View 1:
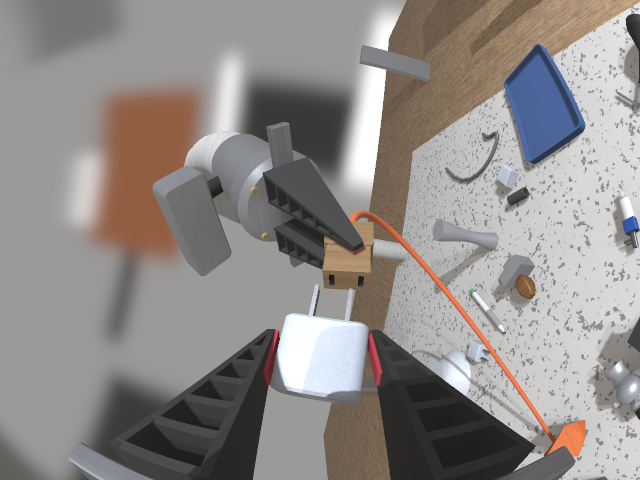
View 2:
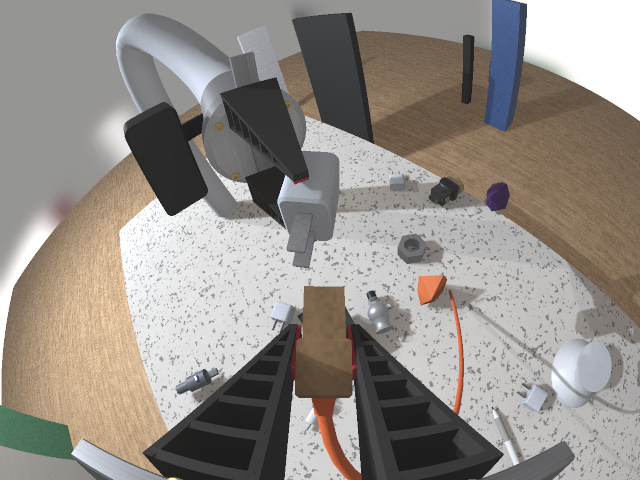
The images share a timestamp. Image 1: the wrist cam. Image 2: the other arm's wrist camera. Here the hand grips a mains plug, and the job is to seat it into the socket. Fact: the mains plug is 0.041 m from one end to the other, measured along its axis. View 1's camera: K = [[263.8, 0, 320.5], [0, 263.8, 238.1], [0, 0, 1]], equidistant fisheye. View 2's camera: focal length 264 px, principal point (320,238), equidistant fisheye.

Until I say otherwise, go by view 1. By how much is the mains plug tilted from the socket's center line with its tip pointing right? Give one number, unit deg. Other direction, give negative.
3
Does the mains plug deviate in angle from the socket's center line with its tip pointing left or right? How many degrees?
3° right
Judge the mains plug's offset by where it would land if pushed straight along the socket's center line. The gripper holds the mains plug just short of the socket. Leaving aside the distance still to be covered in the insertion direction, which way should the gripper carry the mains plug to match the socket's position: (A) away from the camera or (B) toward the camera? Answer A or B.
A
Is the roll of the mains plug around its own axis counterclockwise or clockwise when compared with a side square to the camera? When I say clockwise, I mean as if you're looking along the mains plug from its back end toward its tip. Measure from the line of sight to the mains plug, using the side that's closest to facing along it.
Counterclockwise
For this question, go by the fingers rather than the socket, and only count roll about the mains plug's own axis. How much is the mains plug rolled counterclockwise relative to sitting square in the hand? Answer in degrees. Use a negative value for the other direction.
2
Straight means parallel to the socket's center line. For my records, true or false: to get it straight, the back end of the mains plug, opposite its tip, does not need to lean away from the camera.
True
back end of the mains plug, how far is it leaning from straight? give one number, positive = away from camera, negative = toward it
+9°
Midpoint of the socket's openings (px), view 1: (346,280)
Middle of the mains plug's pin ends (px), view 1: (334,289)
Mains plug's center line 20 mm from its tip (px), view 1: (325,338)
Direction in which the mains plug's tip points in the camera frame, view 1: [0.17, -0.76, 0.63]
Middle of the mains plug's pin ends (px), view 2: (298,259)
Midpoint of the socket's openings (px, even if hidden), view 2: (324,297)
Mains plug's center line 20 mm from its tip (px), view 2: (308,213)
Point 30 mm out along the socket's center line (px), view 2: (324,225)
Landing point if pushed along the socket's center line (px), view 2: (296,292)
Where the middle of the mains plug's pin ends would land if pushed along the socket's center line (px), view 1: (337,266)
